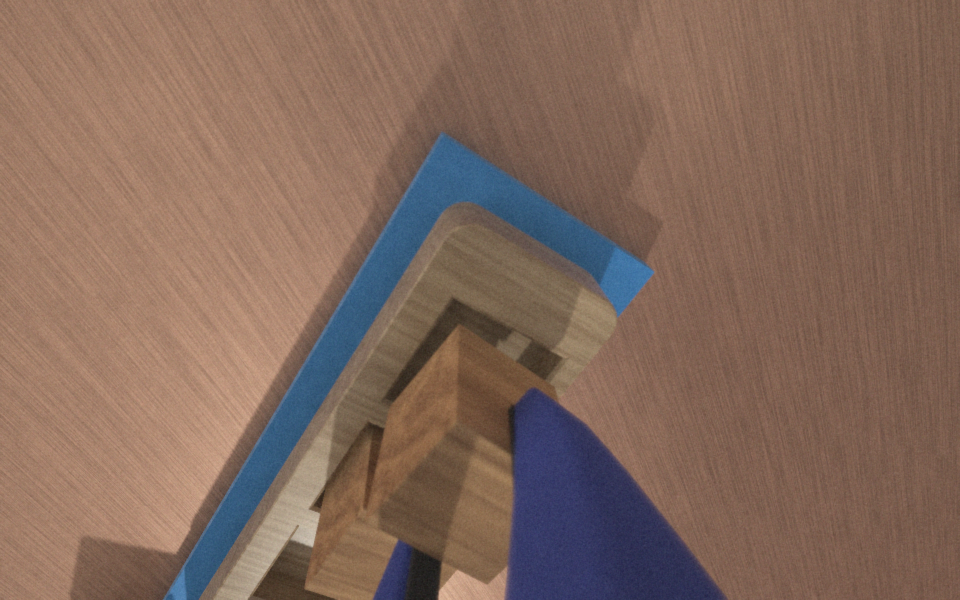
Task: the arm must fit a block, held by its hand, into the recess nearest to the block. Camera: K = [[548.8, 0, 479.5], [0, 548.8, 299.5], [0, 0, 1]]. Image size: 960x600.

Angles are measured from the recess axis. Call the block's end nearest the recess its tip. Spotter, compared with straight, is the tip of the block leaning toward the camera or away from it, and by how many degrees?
Away from the camera, 2°
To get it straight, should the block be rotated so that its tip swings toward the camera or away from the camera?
Toward the camera
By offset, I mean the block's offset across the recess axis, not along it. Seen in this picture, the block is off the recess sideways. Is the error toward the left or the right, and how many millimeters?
Toward the left, 1 mm
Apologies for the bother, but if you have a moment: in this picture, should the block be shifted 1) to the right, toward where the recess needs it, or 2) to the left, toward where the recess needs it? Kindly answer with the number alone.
1
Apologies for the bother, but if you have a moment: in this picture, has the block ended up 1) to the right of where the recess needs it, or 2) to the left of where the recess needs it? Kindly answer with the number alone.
2
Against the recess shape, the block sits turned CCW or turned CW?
CW
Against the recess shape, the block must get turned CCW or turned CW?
CCW
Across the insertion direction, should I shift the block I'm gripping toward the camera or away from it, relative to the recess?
I should shift it toward the camera.
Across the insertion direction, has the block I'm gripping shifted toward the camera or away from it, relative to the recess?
It has shifted away from the camera.
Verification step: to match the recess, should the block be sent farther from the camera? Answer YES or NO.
NO
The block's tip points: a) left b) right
b
